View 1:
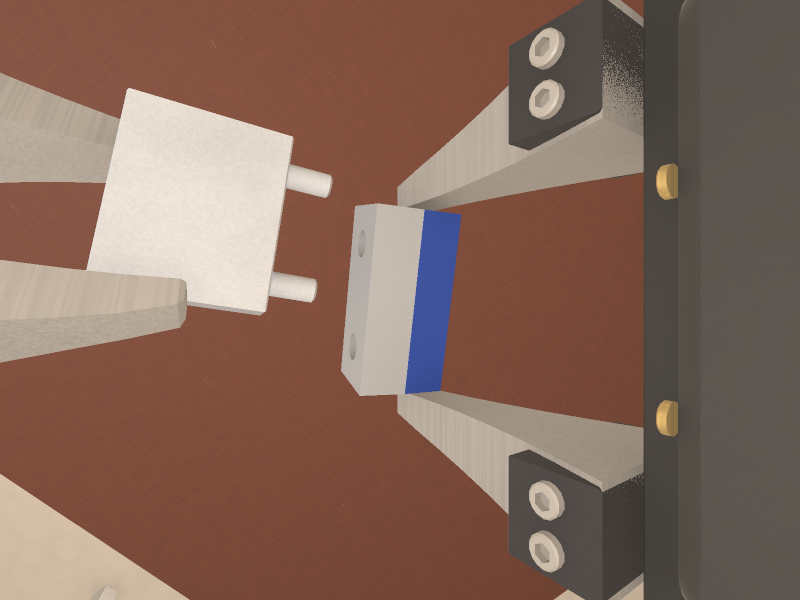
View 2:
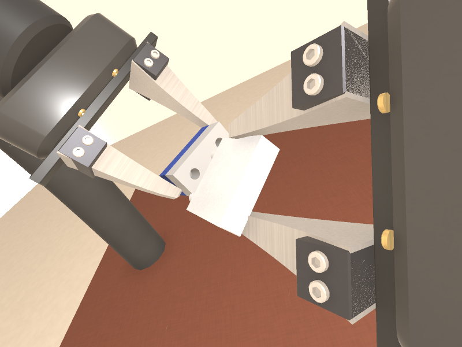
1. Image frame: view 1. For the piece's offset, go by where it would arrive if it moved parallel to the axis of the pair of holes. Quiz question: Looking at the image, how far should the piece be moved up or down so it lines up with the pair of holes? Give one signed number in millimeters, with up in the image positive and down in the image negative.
-15 mm

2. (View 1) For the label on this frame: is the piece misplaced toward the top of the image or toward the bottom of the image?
Top

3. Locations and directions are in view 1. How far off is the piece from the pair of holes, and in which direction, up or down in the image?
15 mm up

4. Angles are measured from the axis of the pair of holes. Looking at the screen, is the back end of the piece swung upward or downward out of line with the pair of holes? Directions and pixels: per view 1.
upward
